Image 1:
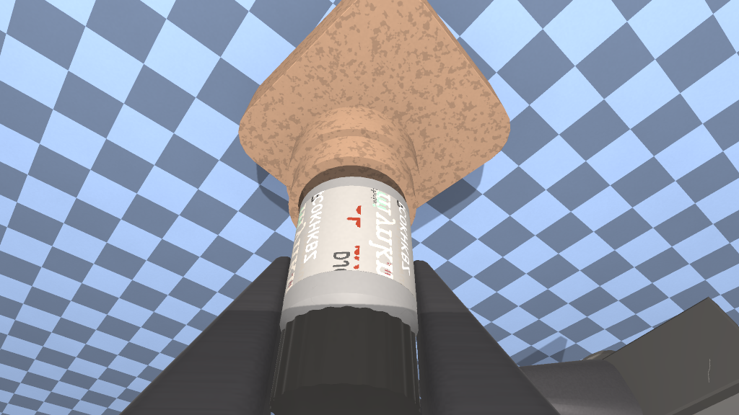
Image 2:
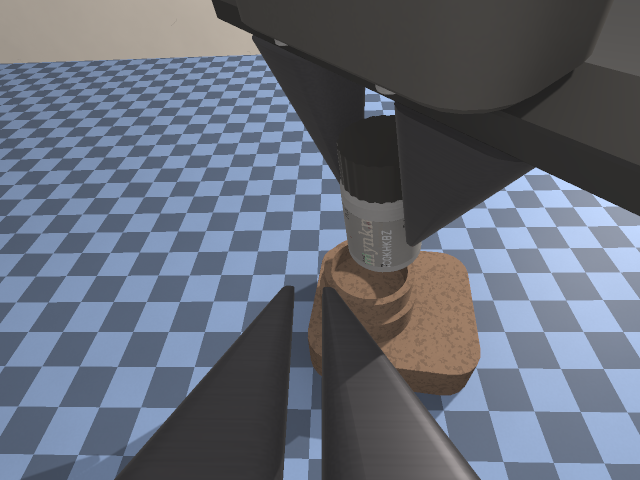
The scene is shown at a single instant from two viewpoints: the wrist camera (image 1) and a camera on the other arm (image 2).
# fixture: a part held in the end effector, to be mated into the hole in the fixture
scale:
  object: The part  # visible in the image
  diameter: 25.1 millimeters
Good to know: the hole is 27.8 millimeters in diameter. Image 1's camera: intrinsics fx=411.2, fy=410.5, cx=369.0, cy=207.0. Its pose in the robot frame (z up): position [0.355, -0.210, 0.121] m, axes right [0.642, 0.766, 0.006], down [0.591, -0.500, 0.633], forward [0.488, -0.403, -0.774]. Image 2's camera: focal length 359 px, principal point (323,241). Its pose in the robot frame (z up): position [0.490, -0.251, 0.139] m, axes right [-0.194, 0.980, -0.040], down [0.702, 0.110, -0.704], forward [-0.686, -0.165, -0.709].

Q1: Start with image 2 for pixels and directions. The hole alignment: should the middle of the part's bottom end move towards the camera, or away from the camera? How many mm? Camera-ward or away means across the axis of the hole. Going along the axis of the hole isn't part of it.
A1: 3.9 mm towards
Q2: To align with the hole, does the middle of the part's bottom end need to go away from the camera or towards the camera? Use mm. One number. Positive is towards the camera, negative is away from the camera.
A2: 3.9
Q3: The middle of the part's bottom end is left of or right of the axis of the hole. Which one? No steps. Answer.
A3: Right
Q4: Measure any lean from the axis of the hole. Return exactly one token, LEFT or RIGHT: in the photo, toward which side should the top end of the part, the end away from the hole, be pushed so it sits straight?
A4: RIGHT
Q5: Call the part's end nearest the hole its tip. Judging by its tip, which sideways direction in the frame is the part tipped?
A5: Right
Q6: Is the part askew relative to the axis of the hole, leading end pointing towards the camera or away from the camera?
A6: Away
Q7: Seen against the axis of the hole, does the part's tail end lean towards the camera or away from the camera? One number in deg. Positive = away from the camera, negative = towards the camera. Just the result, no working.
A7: -4
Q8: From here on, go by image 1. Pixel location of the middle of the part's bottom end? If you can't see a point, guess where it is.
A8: (355,211)
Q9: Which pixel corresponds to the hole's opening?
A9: (352,210)
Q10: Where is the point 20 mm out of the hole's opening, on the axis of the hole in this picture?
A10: (350,268)
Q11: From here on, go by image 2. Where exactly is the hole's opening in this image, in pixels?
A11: (368,267)
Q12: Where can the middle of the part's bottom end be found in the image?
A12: (384,246)
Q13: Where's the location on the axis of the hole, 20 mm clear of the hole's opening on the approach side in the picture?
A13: (372,227)
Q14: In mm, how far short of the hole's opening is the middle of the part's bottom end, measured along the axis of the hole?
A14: 7.5 mm
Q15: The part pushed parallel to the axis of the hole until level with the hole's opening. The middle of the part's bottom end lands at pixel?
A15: (382,261)
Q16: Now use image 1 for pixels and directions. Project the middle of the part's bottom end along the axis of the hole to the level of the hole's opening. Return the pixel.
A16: (355,191)
